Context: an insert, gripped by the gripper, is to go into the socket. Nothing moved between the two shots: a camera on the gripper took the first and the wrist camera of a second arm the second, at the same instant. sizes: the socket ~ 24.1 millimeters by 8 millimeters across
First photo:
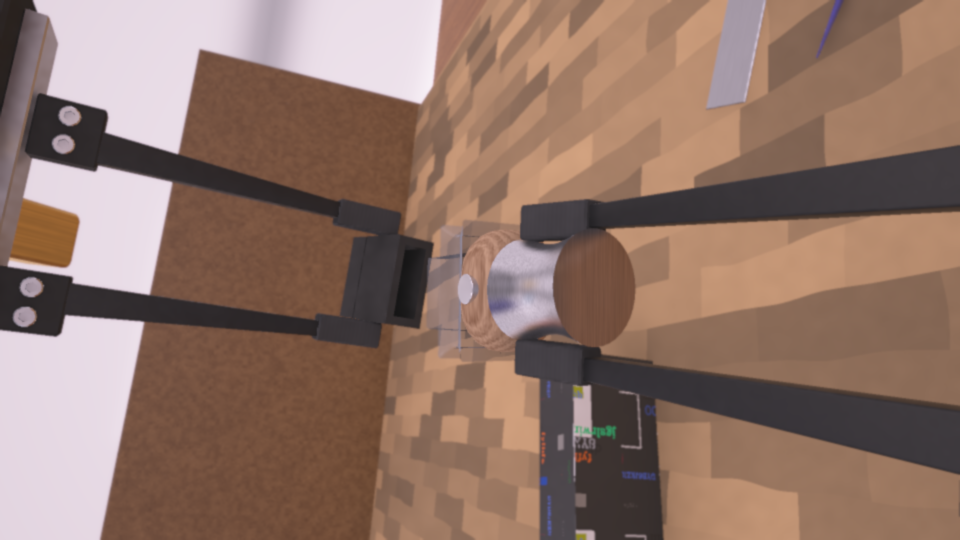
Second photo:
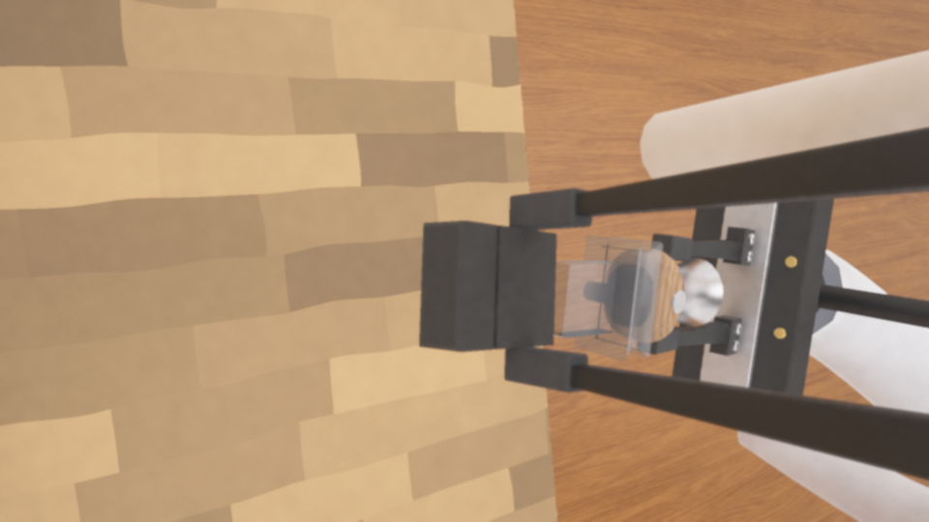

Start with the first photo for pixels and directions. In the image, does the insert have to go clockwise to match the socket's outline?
Yes.

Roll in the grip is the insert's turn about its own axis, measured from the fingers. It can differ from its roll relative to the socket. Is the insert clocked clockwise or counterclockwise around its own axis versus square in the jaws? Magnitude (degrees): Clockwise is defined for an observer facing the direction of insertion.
0 degrees

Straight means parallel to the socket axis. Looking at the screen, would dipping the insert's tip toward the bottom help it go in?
No

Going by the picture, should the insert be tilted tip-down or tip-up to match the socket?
tip-up

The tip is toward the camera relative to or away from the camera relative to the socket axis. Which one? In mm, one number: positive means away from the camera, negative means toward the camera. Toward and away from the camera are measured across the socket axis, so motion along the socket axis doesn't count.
+1.7

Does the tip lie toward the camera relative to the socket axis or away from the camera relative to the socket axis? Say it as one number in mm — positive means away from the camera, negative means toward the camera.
+1.7

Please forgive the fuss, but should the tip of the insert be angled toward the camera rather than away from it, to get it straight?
Yes

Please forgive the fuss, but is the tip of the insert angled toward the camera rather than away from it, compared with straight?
No

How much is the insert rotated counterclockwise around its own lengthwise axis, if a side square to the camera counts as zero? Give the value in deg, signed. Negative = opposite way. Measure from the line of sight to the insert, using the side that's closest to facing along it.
-4
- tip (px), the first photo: (435, 293)
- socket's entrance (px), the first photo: (410, 282)
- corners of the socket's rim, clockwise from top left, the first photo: (405, 244), (426, 249), (414, 319), (393, 316)
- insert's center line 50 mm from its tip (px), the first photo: (522, 290)
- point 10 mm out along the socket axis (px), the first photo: (424, 283)
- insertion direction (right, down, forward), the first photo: [-0.57, -0.01, 0.82]
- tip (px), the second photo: (558, 299)
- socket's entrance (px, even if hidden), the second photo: (535, 288)
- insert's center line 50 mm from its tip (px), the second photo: (651, 294)
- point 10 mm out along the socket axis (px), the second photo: (556, 289)
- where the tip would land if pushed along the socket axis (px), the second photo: (529, 298)
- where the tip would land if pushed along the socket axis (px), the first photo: (413, 291)
